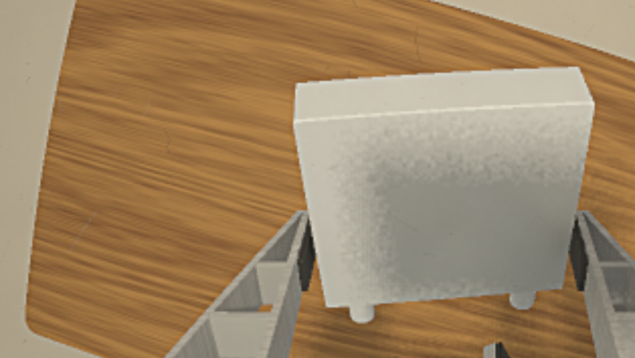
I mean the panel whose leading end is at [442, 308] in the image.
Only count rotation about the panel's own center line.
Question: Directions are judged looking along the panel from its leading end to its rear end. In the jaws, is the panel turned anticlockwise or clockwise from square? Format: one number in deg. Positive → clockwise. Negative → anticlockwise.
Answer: +6

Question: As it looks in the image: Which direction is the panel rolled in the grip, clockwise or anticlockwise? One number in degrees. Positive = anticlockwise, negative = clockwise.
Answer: +6

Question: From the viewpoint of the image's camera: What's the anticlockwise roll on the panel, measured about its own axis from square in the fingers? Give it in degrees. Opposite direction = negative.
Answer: +6
